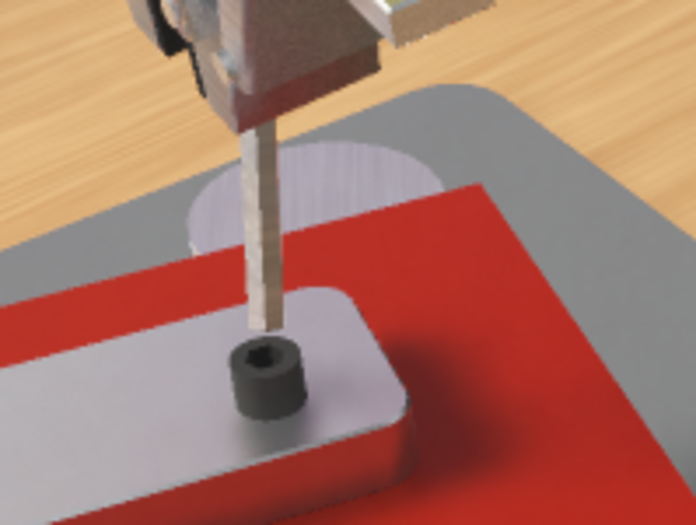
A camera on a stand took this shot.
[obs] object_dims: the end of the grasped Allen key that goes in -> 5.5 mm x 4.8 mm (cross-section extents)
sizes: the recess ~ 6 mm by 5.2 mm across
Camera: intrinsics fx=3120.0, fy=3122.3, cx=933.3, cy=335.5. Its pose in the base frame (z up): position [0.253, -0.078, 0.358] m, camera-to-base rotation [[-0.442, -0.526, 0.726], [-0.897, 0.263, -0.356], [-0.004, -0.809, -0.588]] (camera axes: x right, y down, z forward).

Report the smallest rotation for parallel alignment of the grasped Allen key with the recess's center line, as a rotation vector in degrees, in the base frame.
[-9, -13, 0]

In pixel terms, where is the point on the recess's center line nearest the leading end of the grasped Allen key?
[258, 318]

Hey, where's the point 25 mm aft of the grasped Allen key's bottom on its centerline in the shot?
[259, 158]

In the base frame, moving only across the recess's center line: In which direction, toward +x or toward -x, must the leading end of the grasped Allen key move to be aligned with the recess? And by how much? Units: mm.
+x, 2.6 mm

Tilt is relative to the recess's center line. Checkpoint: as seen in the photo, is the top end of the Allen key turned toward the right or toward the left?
right

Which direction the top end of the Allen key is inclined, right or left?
It is inclined to the right.

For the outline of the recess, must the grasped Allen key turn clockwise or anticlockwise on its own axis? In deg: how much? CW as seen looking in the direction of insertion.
Hard to tell from this view: somewhere between 22° clockwise and 15° anticlockwise. A closer look or another angle would help.

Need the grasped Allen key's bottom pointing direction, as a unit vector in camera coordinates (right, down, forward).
[-0.03, 0.94, 0.35]

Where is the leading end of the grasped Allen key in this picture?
[267, 326]

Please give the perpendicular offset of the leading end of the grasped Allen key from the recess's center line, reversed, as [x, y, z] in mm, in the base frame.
[2.6, 0.5, 0.0]

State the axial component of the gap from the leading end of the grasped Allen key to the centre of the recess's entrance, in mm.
6.9 mm

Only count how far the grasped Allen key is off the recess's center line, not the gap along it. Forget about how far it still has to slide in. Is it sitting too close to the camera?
Yes

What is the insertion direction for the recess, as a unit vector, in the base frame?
[0.00, 0.00, -1.00]

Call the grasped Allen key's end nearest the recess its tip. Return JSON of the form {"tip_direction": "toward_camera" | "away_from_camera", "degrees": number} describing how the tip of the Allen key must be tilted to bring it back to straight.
{"tip_direction": "away_from_camera", "degrees": 15}

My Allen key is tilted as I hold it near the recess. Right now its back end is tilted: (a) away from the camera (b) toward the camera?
a

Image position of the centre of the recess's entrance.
[264, 357]

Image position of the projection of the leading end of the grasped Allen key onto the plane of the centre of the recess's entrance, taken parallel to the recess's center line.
[273, 365]

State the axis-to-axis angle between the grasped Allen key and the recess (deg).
16°
